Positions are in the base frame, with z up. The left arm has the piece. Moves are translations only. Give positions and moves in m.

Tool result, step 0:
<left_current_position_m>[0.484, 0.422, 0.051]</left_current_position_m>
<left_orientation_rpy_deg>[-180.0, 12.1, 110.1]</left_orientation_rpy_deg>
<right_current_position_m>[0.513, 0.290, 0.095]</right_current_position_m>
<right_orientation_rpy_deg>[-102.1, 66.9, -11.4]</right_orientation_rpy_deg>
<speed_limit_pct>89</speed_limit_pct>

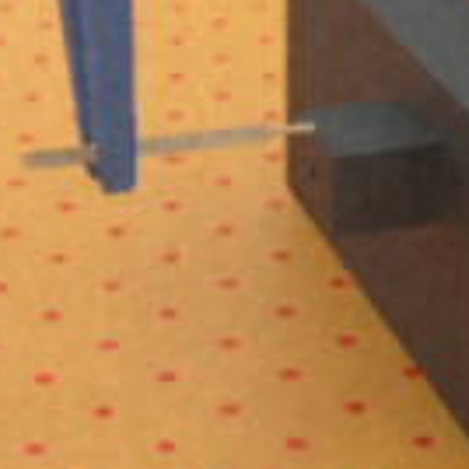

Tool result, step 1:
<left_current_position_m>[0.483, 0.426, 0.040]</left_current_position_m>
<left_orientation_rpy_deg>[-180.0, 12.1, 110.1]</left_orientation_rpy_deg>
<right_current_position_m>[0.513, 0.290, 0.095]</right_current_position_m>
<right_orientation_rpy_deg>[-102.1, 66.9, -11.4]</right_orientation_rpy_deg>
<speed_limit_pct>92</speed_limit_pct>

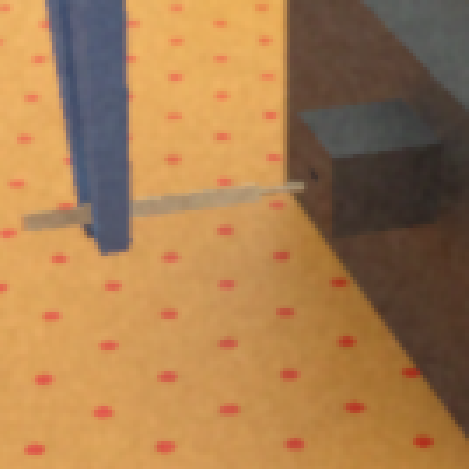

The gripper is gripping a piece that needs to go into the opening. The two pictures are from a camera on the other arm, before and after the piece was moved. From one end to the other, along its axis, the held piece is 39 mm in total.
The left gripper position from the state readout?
[0.483, 0.426, 0.040]
